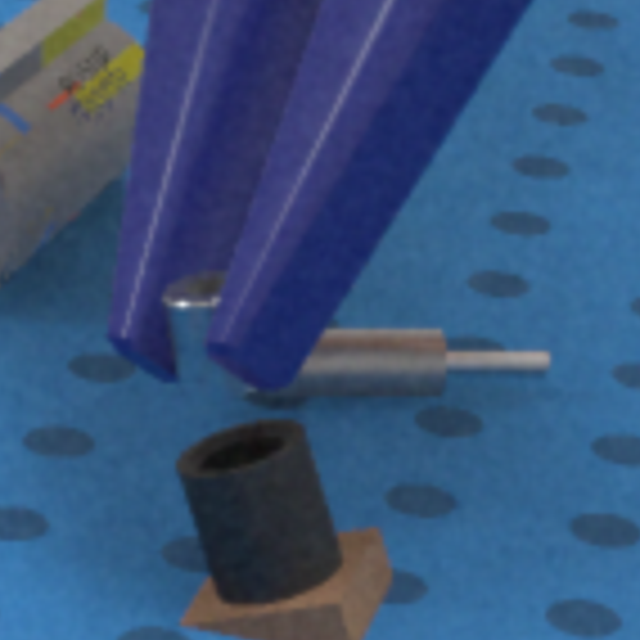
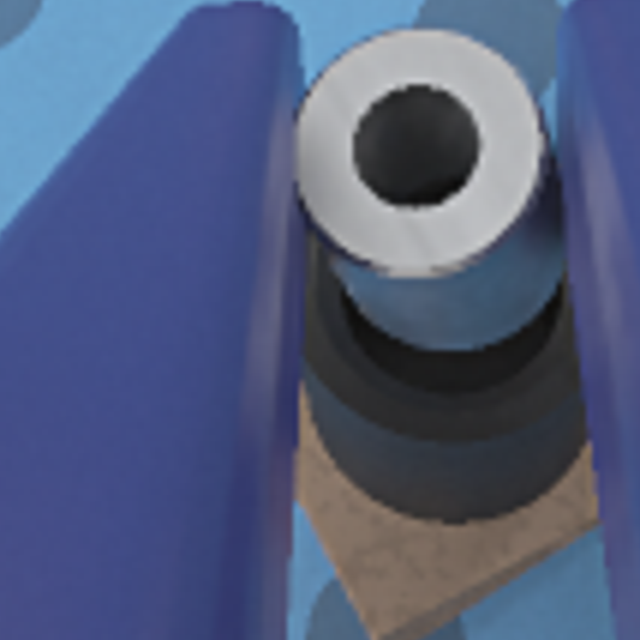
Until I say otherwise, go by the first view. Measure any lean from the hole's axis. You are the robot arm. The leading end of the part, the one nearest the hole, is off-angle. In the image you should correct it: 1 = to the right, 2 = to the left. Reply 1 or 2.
1
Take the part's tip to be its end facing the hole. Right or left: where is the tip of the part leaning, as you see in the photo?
left
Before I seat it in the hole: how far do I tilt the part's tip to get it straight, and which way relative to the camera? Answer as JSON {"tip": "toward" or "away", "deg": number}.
{"tip": "toward", "deg": 3}
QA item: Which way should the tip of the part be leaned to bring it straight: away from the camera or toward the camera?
The tip should be leaned 3° toward the camera.
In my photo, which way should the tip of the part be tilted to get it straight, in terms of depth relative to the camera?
Toward the camera
